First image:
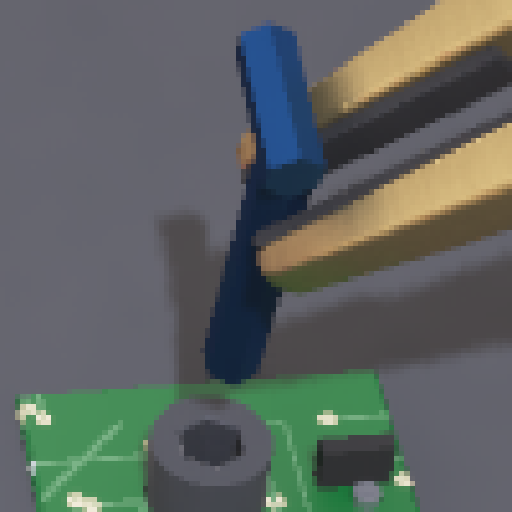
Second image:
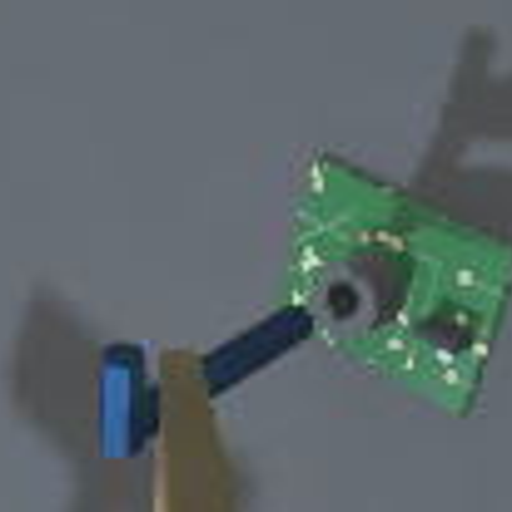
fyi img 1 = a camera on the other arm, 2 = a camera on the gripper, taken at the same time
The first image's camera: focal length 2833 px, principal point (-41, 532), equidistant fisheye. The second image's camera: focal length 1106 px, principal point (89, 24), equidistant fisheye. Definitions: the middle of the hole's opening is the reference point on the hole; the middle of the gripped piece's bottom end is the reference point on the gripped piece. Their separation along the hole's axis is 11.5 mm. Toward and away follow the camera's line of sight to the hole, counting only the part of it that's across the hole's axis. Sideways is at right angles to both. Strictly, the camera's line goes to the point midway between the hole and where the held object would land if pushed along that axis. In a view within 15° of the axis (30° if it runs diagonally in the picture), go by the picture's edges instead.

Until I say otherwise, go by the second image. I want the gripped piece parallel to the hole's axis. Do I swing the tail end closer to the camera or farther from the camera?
closer
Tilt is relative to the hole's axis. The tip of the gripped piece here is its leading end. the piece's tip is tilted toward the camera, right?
yes
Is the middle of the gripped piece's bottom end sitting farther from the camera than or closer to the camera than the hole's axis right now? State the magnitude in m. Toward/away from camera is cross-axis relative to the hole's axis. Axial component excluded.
0.001 m closer
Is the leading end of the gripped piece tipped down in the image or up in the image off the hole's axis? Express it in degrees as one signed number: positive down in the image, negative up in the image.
-10
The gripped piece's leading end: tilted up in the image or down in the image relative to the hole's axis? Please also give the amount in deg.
10° up
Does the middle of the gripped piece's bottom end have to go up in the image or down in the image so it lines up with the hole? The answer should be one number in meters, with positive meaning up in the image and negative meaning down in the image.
0.001
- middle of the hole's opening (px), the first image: (211, 440)
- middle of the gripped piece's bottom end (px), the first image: (229, 363)
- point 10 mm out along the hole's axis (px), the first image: (219, 374)
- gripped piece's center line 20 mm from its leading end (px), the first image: (260, 253)
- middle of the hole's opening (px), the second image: (341, 301)
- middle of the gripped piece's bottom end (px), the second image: (301, 318)
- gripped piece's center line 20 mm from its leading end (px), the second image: (210, 375)
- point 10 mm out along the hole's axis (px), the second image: (303, 314)
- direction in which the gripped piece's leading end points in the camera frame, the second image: [0.76, -0.24, 0.60]
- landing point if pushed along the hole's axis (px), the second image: (346, 303)
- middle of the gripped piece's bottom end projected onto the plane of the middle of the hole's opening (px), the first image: (220, 439)
